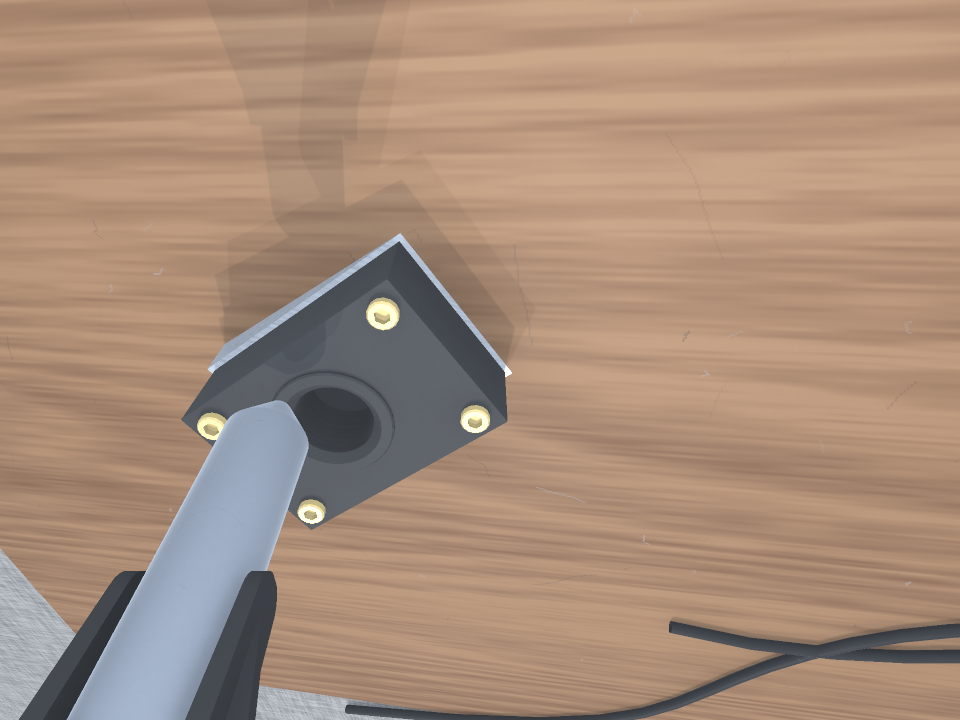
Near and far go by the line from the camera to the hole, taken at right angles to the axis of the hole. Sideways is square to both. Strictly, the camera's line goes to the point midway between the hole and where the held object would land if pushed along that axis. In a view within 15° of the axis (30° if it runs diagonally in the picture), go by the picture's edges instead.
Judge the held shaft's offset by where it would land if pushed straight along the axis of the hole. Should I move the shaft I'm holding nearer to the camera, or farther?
I should move it farther.
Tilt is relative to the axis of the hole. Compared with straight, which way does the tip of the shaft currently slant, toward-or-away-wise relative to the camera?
Toward the camera
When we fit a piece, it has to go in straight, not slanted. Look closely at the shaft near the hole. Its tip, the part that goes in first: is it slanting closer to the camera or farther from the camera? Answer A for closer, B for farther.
A
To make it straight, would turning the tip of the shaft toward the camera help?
No
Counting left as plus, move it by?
-12 mm
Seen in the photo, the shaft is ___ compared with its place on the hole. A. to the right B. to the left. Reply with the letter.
B
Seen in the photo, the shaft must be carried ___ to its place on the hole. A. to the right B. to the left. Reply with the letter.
A
